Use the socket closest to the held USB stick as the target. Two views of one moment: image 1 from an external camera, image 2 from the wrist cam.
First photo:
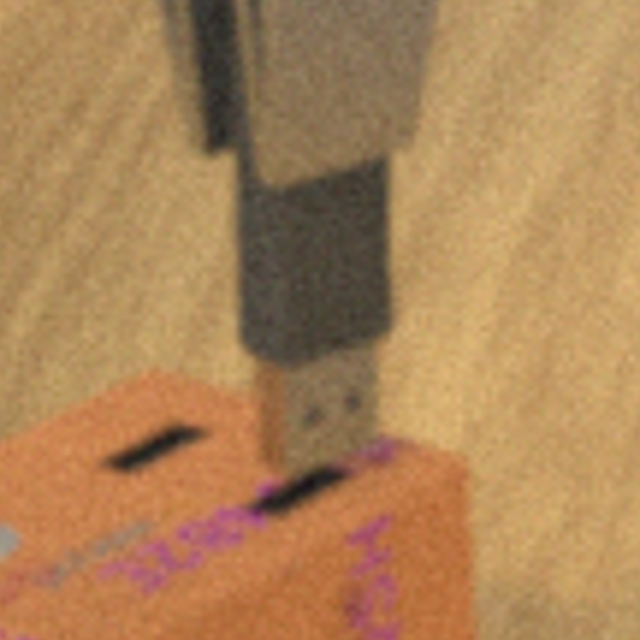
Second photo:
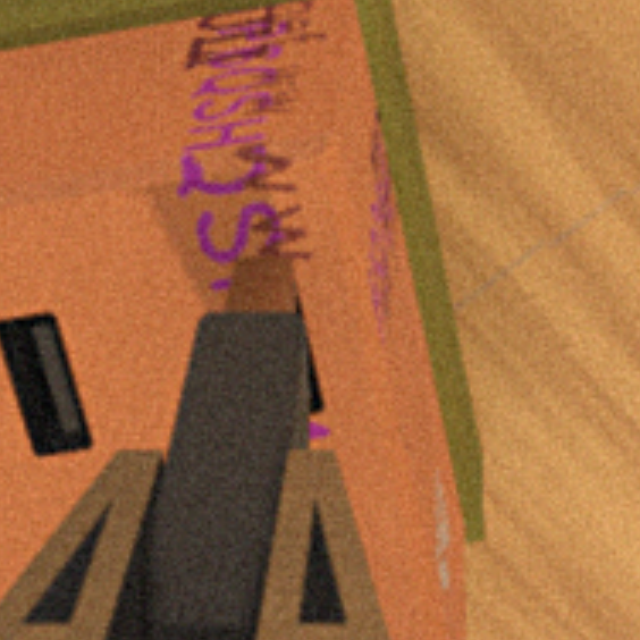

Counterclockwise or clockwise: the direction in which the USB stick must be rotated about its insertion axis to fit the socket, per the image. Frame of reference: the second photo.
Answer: counterclockwise
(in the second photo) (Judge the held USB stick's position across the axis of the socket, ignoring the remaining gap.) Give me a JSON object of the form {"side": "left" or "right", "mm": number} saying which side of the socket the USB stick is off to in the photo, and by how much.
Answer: {"side": "left", "mm": 1.1}
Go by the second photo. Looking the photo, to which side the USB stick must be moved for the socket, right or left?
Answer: Right
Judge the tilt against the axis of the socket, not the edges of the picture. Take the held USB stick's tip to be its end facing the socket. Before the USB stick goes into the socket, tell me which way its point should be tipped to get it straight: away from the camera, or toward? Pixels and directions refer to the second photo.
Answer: Toward
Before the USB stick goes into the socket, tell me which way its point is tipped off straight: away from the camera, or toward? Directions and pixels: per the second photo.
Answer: Away
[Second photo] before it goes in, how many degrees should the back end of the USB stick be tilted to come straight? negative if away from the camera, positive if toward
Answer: -2°
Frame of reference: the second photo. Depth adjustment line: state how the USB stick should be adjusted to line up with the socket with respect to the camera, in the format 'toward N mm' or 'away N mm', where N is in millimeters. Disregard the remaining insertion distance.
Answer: away 3.0 mm
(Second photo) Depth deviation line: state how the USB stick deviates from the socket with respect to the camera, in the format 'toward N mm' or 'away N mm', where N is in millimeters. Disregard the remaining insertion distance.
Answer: toward 3.0 mm
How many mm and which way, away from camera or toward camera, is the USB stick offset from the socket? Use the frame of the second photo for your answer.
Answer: 3.0 mm toward the camera.
